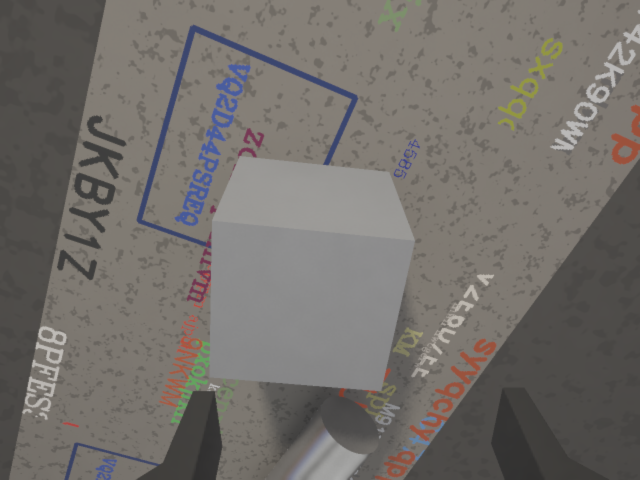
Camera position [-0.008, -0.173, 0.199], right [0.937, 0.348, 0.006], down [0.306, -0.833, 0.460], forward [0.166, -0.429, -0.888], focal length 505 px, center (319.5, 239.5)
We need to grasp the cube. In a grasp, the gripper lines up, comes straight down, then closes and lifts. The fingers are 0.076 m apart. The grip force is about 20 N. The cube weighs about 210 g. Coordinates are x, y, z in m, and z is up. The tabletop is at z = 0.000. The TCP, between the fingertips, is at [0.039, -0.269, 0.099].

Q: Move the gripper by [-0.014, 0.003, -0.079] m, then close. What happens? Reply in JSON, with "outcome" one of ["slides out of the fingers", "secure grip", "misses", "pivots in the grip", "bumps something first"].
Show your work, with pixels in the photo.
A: Open fingertips: [220, 255] and [408, 253]
Their height above the table: 0.020 m
Way in: clear.
The fingers overlap it by 0.042 m from their tips.
Width at the pads: 0.064 m
Once gripped, the pads press on it about 5° from head-on.
Weight: about 210 g
Center of mass: [306, 266], 0.002 m horizontally from the middle of where it's gripped
The pads can hold that.
Answer: {"outcome": "secure grip"}
